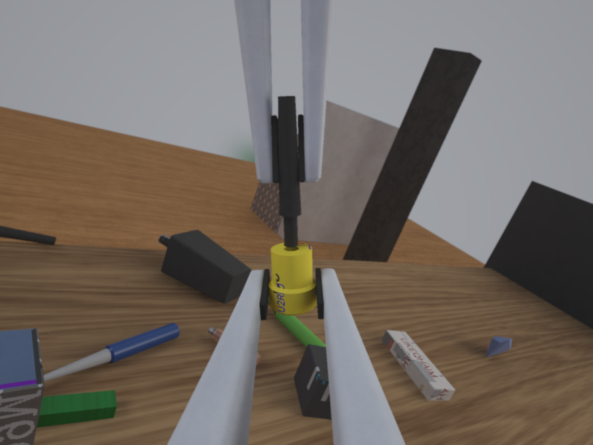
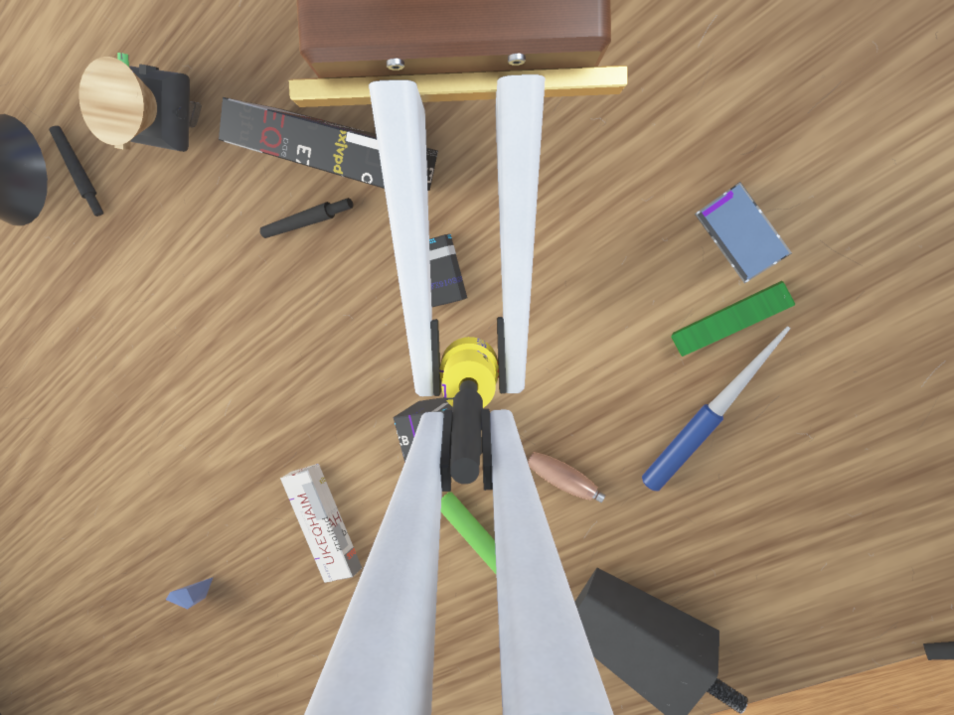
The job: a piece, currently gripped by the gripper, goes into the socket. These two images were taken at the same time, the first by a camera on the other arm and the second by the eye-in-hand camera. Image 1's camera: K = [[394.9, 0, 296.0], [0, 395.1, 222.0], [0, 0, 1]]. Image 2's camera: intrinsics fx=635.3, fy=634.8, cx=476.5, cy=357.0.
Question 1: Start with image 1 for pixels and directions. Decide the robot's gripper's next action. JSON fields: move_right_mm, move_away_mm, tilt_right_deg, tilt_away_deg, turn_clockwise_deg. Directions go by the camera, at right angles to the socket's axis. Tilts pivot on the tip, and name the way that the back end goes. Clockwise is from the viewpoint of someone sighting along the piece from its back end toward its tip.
{"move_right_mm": 0.0, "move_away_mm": -0.2, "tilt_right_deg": 0, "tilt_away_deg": 0, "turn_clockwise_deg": 0}

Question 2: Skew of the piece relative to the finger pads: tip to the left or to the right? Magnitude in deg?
left, 0.1°
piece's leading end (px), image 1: [291, 245]
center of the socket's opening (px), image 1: [291, 248]
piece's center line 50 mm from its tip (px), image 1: [287, 110]
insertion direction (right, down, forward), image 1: [0.03, 0.96, 0.26]
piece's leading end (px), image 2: [468, 388]
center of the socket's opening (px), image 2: [468, 386]
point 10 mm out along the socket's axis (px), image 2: [468, 398]
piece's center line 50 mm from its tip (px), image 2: [465, 461]
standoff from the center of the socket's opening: 0.1 cm
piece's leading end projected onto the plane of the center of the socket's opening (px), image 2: [468, 387]
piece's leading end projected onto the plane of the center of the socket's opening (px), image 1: [291, 248]

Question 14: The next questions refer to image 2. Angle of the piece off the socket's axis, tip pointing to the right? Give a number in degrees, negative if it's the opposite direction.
0.1
